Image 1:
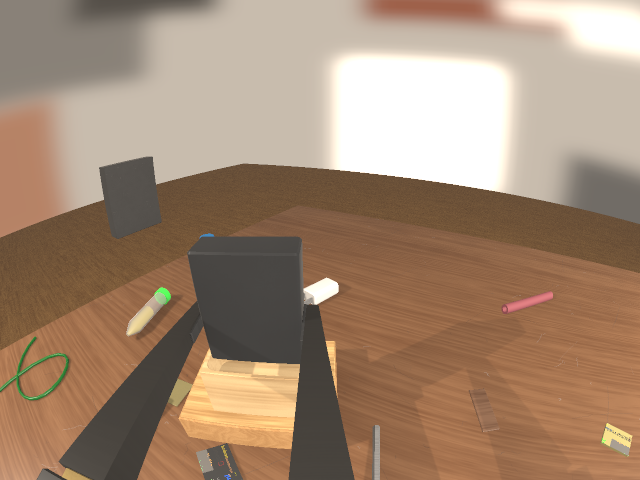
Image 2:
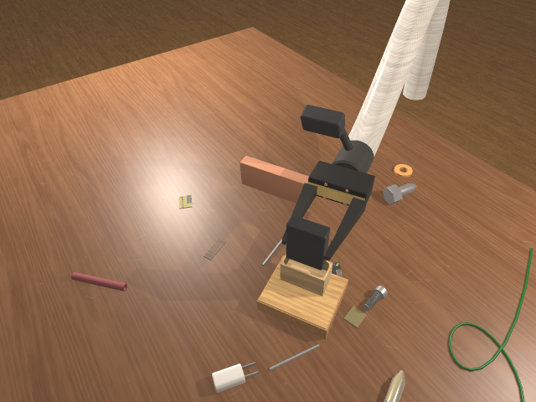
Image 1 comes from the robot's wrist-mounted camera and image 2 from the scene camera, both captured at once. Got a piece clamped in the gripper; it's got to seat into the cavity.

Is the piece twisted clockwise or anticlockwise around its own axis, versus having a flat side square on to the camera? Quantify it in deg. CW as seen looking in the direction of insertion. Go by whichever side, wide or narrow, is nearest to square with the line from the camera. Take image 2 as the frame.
20 degrees clockwise
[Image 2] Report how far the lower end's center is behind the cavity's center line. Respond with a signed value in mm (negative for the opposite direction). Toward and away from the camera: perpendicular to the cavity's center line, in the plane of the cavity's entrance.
+2
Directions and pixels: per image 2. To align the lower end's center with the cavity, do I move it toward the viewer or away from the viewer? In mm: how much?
2 mm toward
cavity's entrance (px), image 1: (258, 357)
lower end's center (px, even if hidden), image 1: (259, 350)
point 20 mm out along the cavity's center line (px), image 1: (254, 332)
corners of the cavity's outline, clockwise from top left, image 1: (217, 339), (310, 343), (308, 376), (204, 369)
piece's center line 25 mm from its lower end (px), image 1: (253, 317)
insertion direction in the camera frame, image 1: [0.00, 0.92, 0.38]
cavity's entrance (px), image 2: (306, 263)
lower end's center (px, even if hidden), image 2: (306, 258)
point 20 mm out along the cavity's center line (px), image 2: (307, 254)
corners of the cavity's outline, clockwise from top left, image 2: (290, 248), (330, 263), (323, 279), (282, 263)
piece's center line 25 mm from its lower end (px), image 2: (306, 247)
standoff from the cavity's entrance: 8 mm
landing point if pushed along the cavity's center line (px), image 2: (305, 262)
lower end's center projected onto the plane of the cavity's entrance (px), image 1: (260, 359)
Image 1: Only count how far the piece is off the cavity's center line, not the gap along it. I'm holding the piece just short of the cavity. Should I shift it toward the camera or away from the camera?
I should shift it away from the camera.
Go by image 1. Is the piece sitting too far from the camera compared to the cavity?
No
